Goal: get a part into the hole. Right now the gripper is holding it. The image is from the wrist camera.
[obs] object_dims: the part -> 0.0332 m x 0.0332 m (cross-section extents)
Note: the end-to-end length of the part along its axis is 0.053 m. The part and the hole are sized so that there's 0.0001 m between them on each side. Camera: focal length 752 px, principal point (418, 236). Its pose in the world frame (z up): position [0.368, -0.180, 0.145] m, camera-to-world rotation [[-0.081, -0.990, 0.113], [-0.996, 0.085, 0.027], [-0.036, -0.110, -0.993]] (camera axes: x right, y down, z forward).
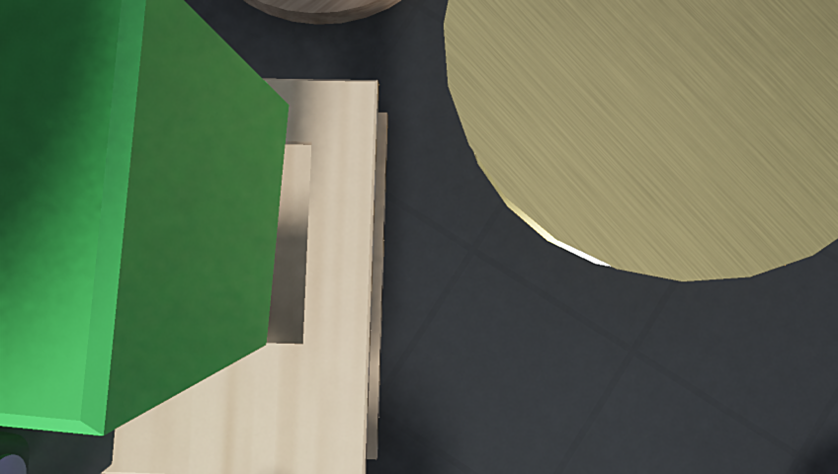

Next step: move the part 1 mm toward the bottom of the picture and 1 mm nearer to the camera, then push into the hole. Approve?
No. Swing the part's back end 5 degrees toward the top of the picture and 3 degrees further from the camera, pivoting on its tip. Twist it 4 degrees anticlockwise, as seen from its back end. Then make that move, and slide it straight in.

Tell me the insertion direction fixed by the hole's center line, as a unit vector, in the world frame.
[0.00, 0.00, -1.00]

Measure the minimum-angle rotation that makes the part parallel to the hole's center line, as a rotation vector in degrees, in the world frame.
[0, 5, 0]
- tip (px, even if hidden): (161, 214)
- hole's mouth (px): (206, 239)
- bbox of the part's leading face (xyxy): [42, 95, 281, 334]
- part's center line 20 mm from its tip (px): (97, 205)
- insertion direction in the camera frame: [0.04, 0.11, 0.99]
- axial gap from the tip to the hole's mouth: 19 mm
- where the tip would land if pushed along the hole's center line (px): (205, 230)
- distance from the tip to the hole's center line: 1 mm
